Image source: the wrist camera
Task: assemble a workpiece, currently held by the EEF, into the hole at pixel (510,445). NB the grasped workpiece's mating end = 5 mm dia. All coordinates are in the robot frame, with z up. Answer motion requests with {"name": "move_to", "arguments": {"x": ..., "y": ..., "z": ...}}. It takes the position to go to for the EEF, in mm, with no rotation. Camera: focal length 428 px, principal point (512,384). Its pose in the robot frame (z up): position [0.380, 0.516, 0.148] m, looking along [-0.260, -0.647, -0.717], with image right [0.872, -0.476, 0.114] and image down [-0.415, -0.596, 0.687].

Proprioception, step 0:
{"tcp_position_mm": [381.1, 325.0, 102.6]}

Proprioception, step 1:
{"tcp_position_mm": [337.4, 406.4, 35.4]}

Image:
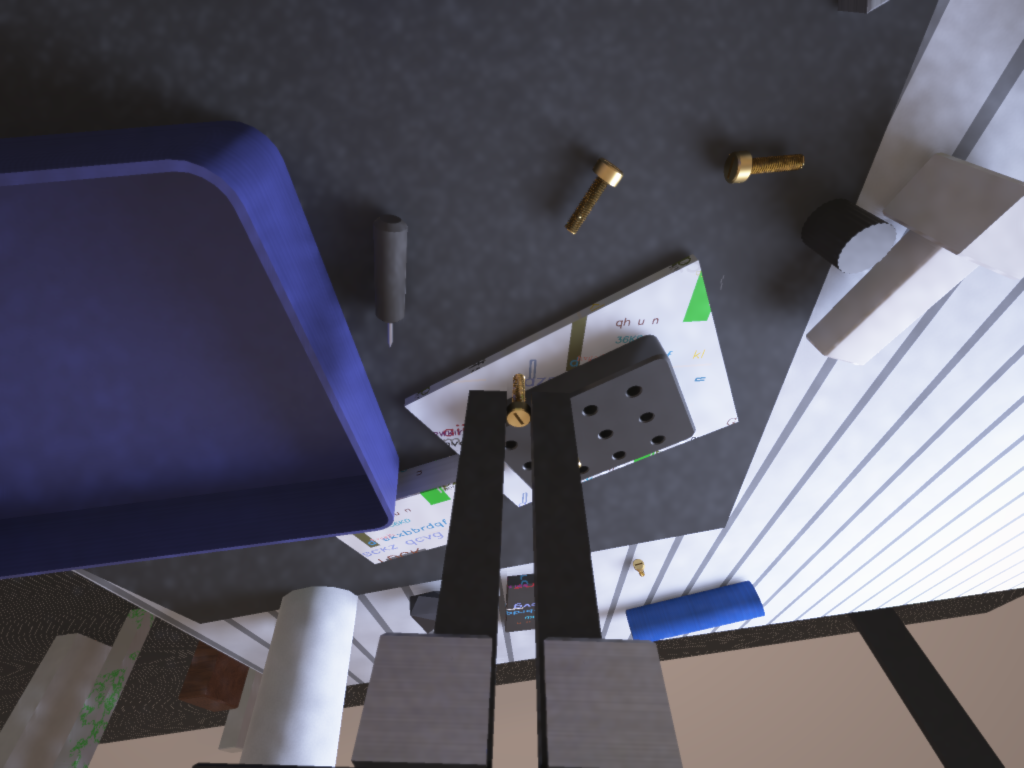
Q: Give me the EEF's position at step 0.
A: [381.1, 325.0, 102.6]

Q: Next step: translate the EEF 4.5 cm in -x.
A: {"name": "move_to", "arguments": {"x": 292.4, "y": 406.4, "z": 35.4}}
